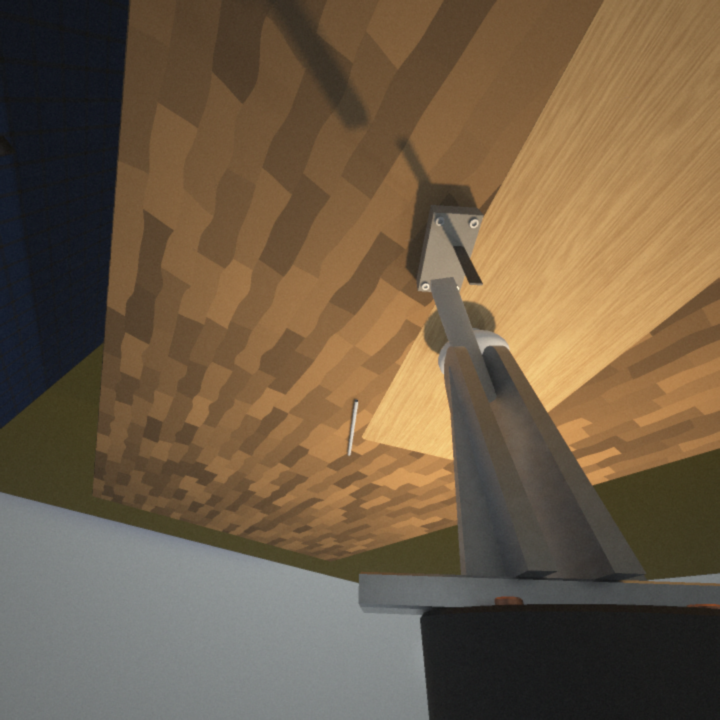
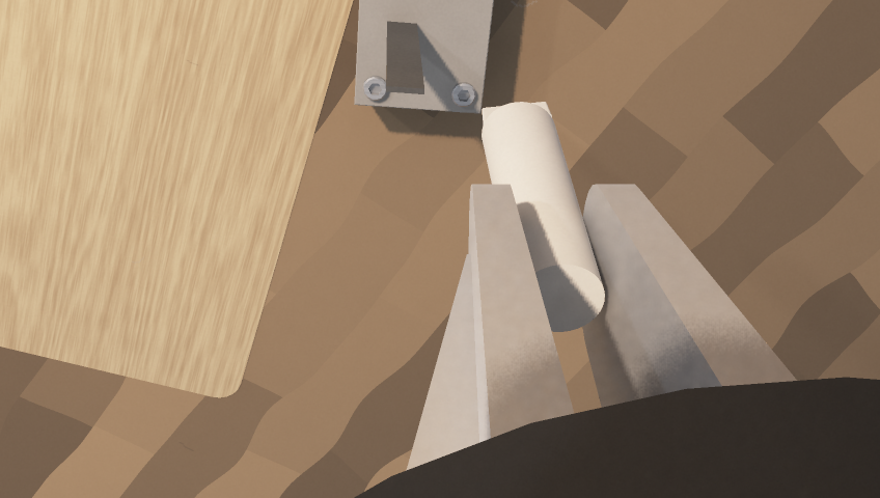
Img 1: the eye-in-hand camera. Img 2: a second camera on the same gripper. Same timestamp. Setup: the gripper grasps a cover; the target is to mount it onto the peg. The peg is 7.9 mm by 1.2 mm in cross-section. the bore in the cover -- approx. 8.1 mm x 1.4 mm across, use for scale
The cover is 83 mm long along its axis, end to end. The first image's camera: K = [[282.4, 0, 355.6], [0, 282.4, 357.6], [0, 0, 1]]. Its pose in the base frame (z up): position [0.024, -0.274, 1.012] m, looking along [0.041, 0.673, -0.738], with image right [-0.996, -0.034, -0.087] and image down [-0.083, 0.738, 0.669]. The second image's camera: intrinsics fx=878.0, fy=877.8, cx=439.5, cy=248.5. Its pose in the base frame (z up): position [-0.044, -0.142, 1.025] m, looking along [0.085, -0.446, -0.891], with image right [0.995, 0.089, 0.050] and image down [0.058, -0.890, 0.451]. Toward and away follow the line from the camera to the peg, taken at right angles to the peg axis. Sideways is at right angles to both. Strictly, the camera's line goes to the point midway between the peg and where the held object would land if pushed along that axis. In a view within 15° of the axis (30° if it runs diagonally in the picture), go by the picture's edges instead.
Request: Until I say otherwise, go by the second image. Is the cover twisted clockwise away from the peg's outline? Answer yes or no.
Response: No

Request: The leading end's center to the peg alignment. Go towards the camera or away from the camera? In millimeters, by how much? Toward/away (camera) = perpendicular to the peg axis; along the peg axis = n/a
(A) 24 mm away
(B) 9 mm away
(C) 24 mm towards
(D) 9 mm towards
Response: D

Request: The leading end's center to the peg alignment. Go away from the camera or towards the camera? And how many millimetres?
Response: towards, 9 mm

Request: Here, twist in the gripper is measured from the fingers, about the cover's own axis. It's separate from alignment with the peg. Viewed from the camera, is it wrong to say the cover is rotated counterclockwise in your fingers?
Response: No

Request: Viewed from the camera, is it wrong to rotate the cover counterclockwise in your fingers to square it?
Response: Yes

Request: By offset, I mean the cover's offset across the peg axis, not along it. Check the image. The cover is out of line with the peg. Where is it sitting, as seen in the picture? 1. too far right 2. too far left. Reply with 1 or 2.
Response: 1

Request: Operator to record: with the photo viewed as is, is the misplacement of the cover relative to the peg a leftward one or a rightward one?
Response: Rightward

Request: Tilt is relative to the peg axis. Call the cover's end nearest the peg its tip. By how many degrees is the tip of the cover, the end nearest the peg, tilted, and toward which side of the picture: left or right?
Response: 3° to the right

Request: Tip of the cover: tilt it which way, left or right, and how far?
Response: 3° to the left
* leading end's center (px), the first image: (441, 282)
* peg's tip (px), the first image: (476, 284)
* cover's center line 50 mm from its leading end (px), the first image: (462, 340)
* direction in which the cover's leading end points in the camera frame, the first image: [0.02, -0.72, 0.69]
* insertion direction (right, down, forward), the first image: [0.09, -0.67, 0.74]
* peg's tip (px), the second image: (405, 90)
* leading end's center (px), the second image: (515, 119)
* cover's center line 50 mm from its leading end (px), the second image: (536, 203)
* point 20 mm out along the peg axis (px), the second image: (406, 121)
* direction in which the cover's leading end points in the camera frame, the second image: [0.02, -0.38, 0.92]
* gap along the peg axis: 6 mm
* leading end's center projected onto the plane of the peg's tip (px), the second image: (511, 109)
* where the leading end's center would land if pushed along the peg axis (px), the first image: (440, 277)

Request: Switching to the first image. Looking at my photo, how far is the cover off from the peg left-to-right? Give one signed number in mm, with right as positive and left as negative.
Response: -17 mm

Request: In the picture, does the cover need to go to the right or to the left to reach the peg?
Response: It needs to go to the right.

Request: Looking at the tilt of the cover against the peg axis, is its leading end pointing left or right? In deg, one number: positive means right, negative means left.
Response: -1
